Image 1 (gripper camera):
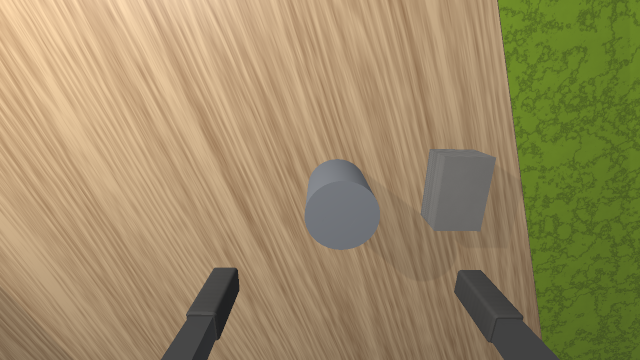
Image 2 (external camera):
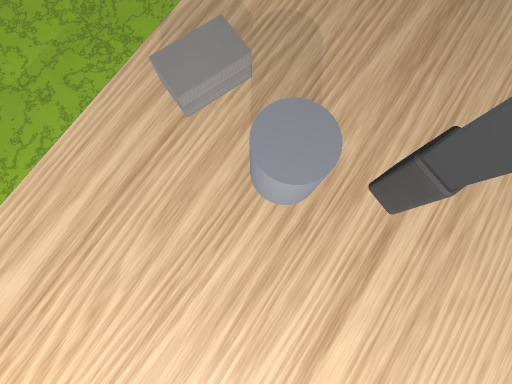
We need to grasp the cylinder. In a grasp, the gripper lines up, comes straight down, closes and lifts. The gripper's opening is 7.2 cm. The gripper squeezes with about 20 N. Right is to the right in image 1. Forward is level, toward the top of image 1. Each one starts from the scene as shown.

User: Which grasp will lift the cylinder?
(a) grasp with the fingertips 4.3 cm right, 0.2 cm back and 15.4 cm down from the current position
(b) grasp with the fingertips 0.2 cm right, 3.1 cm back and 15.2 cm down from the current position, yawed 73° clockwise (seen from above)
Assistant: (b)

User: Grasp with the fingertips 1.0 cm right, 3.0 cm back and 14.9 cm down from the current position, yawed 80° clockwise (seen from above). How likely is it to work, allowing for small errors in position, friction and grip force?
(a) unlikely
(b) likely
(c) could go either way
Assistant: b

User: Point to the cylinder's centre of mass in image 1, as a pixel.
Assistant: (339, 199)
